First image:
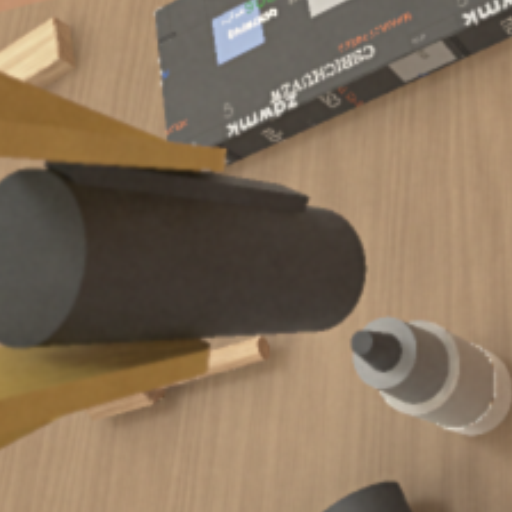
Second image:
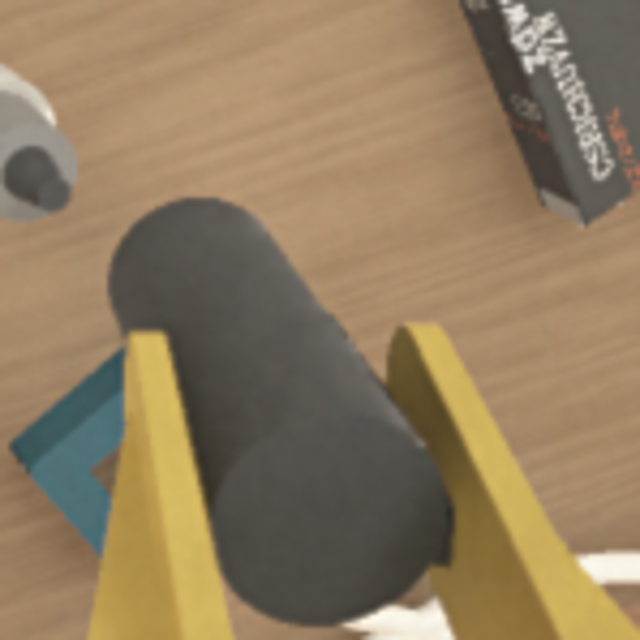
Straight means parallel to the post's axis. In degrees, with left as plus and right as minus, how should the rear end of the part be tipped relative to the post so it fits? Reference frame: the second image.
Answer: -14°
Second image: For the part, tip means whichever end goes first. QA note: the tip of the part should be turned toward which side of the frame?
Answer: Left
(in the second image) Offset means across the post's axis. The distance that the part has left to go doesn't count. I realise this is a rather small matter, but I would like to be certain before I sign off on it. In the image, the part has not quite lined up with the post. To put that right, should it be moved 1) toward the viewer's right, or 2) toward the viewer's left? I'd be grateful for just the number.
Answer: 2
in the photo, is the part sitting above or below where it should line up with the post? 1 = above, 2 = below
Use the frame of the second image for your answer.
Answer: 2
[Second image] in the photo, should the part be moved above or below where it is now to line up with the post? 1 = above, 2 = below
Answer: 1
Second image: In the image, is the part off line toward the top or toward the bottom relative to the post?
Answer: Toward the bottom
